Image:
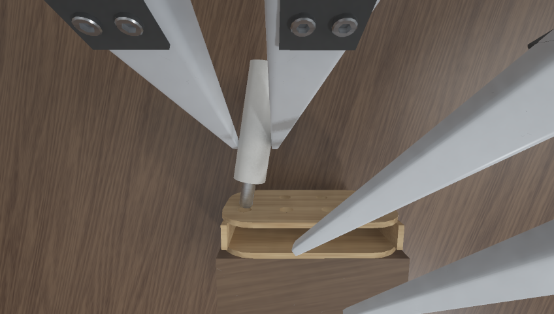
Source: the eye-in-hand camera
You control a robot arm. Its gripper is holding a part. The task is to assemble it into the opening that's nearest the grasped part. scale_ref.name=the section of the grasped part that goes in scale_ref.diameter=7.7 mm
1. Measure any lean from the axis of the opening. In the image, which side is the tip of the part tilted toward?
Left

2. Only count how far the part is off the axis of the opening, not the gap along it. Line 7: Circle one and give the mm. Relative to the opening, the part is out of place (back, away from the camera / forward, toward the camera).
Back, away from the camera, 3 mm
